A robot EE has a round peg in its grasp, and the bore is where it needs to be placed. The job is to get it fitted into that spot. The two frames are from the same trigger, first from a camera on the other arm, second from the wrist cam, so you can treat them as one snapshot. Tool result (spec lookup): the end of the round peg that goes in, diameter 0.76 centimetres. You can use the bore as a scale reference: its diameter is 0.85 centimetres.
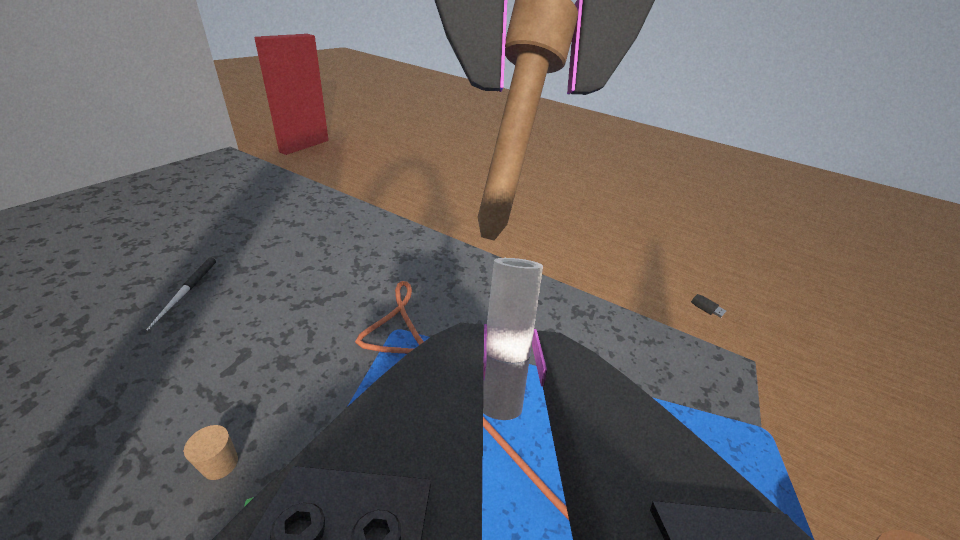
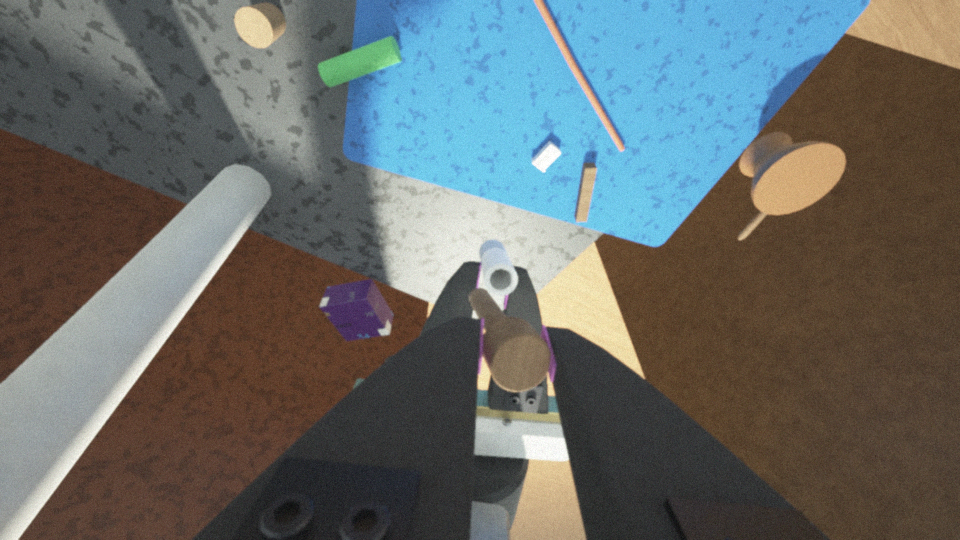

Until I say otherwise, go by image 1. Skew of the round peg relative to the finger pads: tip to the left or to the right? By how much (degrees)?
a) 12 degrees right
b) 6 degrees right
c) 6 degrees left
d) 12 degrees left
d
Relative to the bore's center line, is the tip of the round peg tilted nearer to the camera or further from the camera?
nearer
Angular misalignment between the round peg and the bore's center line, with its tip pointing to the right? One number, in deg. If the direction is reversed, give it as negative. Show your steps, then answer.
Tip at [487, 238]
50 mm back along its center line: [541, 26]
If it were straight, that would be at [512, 12]
The difference has a component of 30.2 px to the right
At about 4.48 px/mm, that's 30.2 / 4.48 = 6.7 mm
Its rear end leans asin(6.7 / 50) = 8° that way, so its tip points to the left
=> -8
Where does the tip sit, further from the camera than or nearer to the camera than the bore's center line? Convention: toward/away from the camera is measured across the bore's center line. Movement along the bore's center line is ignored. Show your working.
Image 1: tip at [487, 238], bore at [518, 262]
Image 2: tip at [476, 294], bore at [500, 280]
Let g be the gap along the axis, d the offset away from image 1's camera, and s the offset to the right in image 1
s ≈ -8.5 mm
In image 1 it looks 4.9 mm out along the axis: 0.98 g + 0.18 d + 0.01 s = 4.9
In image 2 it looks 2.3 mm out along the axis: 0.34 g - 0.82 d + 0.45 s = 2.3
Solving: g = 6.0 mm, d = -5.0 mm
=> nearer
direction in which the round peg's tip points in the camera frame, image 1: [-0.24, 0.96, 0.13]
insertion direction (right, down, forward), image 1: [-0.11, 0.97, 0.21]
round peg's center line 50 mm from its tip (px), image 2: [516, 355]
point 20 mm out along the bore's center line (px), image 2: [506, 299]
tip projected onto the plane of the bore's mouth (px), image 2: [476, 288]
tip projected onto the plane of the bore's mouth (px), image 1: [485, 262]
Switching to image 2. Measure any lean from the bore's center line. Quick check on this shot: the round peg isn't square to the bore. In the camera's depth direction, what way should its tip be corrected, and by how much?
Toward the camera, 2°
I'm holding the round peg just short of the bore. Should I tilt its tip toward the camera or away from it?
Toward the camera.
